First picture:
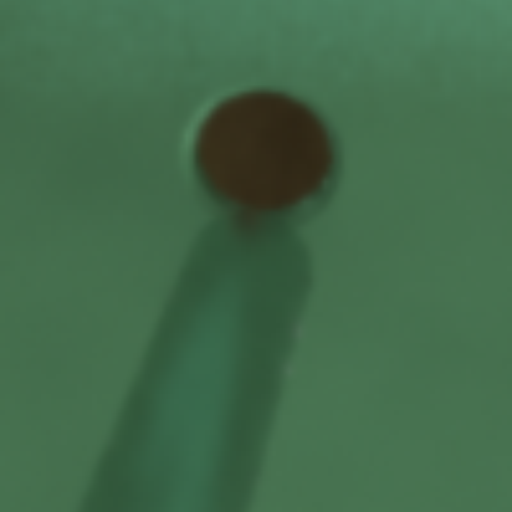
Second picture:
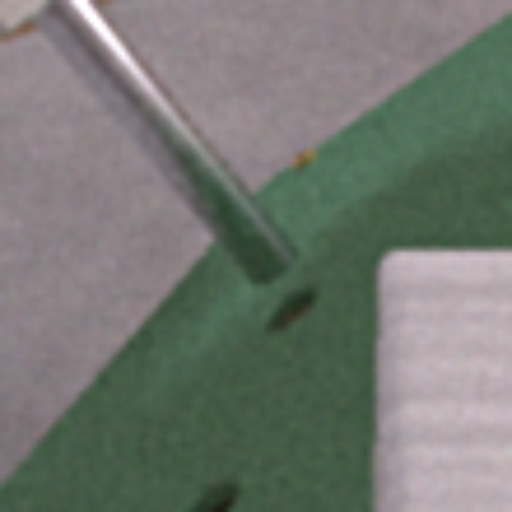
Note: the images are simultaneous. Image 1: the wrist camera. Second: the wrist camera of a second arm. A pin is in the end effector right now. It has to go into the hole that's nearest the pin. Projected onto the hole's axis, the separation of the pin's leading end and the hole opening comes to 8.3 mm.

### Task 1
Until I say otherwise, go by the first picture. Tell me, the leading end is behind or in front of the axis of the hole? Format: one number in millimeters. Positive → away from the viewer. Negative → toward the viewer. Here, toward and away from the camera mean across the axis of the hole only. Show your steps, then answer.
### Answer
The first picture: leading end at (250, 267), hole at (261, 159)
The second picture: leading end at (276, 268), hole at (288, 308)
Let g be the gap along the axis, d the offset away from the first picture's camera, and s the offset to the right in the first picture
s ≈ 1.2 mm
In the first picture it looks 7.6 mm out along the axis: 0.34 g + 0.94 d - 0.01 s = 7.6
In the second picture it looks 6.1 mm out along the axis: 0.94 g - 0.34 d + 0.07 s = 6.1
Solving: g = 8.2 mm, d = 5.1 mm
Answer: 5.1
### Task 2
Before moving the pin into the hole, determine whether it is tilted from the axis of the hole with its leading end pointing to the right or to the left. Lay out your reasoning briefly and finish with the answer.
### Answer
Leading end at (250, 267)
30 mm back along its center line: (183, 461)
If it were straight, that would be at (202, 461)
The difference has a component of 19.2 px to the left
At about 17.19 px/mm, that's 19.2 / 17.19 = 1.1 mm
Its tail end leans asin(1.1 / 30) = 2° that way, so its leading end points to the right
Answer: right
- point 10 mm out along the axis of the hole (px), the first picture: (248, 206)
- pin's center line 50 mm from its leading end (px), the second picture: (68, 15)
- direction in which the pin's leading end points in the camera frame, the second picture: [0.59, 0.74, 0.32]
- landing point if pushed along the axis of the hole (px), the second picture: (306, 308)
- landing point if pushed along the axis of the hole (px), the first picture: (261, 226)
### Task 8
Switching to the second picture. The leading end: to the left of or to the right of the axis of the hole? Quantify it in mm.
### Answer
right, 2.2 mm
